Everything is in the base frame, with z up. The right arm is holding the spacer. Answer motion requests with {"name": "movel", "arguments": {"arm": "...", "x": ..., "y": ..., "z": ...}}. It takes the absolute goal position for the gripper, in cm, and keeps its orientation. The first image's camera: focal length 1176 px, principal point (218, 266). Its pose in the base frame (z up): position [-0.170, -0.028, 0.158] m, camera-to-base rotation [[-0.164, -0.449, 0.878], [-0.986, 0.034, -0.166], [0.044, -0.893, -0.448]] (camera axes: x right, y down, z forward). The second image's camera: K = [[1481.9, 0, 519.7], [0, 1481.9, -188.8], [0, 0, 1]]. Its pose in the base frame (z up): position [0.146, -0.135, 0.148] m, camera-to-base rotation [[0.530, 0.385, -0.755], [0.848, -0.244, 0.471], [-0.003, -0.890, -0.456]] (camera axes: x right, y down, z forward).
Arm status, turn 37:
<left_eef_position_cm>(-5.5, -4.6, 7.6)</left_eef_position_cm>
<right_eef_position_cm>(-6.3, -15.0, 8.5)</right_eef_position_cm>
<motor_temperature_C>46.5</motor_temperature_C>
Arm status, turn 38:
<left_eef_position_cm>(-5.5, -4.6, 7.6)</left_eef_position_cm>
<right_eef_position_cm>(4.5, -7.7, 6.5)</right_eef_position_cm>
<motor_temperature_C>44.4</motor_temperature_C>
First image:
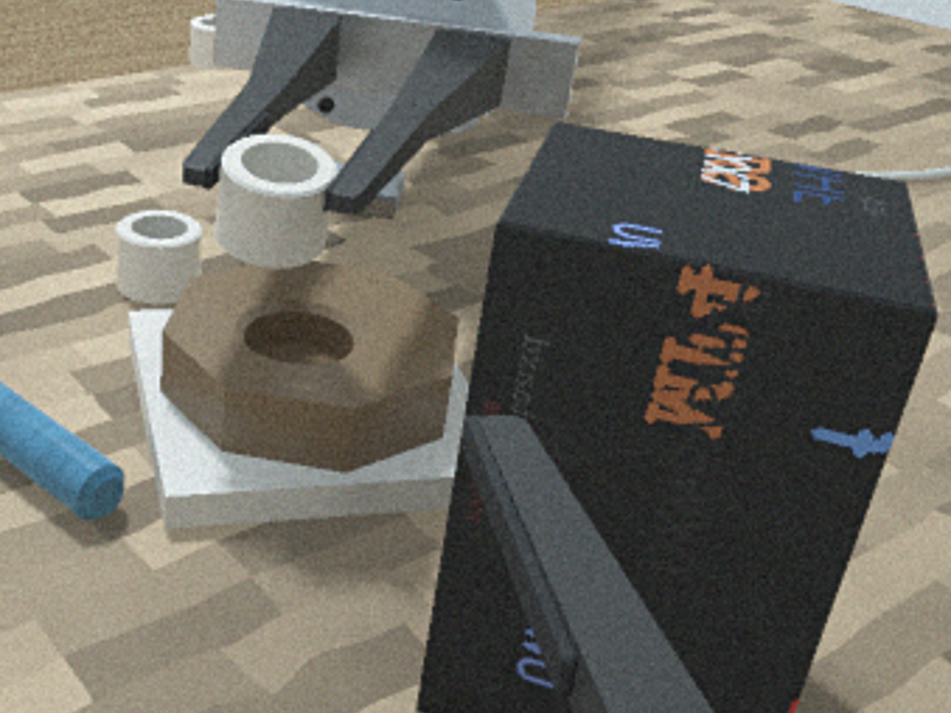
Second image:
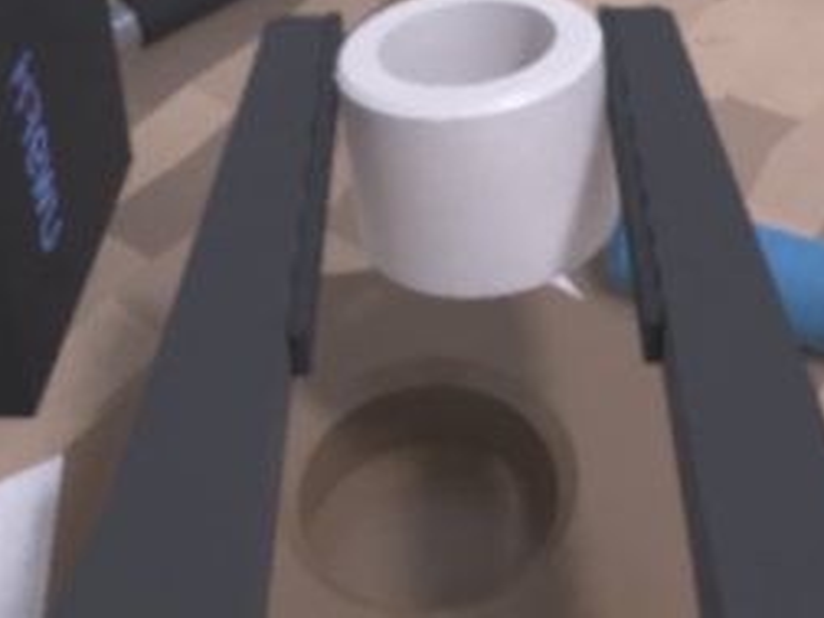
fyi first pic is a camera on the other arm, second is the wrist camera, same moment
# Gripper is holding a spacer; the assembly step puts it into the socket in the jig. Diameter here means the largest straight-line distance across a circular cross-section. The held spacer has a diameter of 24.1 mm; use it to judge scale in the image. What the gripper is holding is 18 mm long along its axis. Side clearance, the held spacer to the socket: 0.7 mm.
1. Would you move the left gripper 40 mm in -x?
{"name": "movel", "arguments": {"arm": "left", "x": -9.5, "y": -4.6, "z": 7.6}}

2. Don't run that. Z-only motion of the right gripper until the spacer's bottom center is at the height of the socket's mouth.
{"name": "movel", "arguments": {"arm": "right", "x": 4.5, "y": -7.7, "z": 3.9}}
